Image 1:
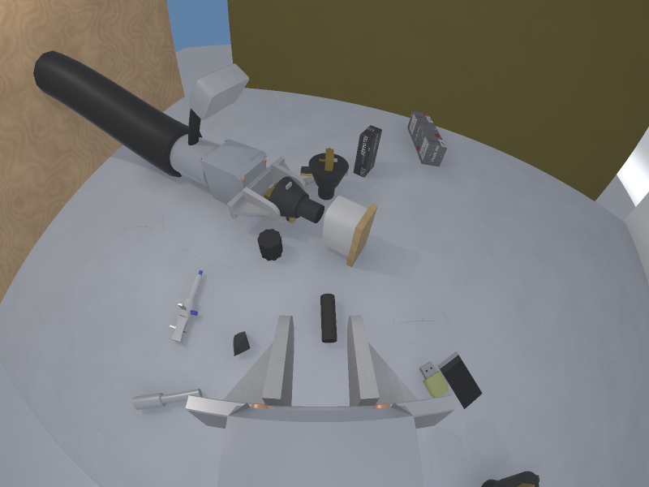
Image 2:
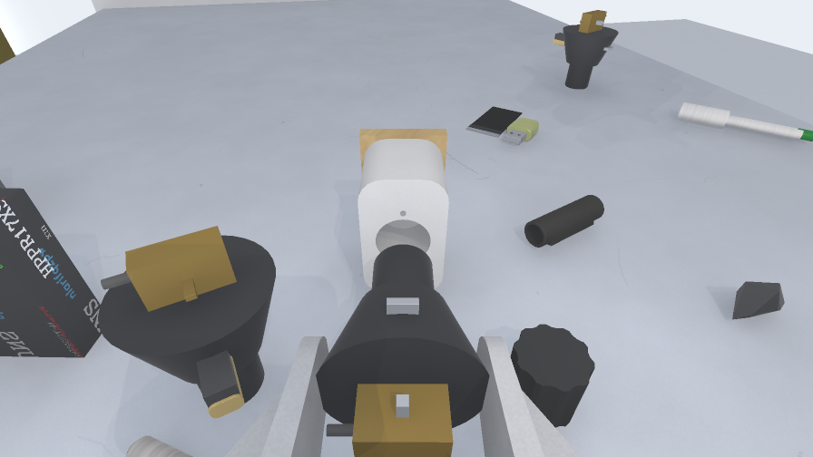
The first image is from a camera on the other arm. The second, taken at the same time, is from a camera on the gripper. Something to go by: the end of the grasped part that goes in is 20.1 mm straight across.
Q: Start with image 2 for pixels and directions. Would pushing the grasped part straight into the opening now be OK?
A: Yes. It's lined up and straight, so push it straight in.
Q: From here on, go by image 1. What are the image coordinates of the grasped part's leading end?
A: [319, 214]
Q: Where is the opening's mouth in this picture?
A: [331, 220]
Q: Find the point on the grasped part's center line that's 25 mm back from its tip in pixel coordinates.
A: [298, 204]
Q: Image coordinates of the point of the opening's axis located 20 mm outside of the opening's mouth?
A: [313, 211]
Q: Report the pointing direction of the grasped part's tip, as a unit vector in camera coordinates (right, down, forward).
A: [0.86, 0.45, -0.25]
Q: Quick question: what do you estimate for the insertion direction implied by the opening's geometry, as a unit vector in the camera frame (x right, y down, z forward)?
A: [0.86, 0.45, -0.26]
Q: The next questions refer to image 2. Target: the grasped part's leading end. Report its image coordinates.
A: [402, 265]
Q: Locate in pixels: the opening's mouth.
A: [403, 241]
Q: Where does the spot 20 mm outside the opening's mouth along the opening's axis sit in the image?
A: [403, 280]
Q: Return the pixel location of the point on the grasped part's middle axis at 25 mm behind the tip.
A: [402, 323]
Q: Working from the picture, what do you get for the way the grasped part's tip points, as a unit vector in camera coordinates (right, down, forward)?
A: [0.00, -0.61, 0.79]
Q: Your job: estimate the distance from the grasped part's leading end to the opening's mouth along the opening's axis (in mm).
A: 12.9
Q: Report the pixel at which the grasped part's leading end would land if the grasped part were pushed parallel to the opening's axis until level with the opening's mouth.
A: [402, 241]
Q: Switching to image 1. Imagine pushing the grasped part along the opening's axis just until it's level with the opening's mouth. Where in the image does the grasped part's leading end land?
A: [331, 220]
